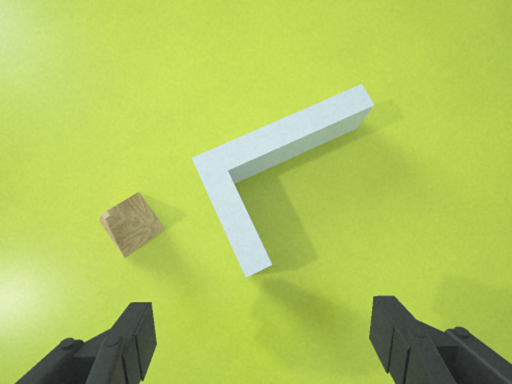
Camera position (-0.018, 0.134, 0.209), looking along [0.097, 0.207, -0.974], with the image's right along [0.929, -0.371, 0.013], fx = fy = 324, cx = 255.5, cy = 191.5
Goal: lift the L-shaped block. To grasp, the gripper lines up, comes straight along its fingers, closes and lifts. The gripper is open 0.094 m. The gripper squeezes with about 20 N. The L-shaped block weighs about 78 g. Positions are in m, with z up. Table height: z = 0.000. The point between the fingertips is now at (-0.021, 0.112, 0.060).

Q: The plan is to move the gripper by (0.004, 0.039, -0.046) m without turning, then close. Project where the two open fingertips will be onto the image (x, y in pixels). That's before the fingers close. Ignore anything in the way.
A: (163, 242) and (320, 238)

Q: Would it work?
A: Yes
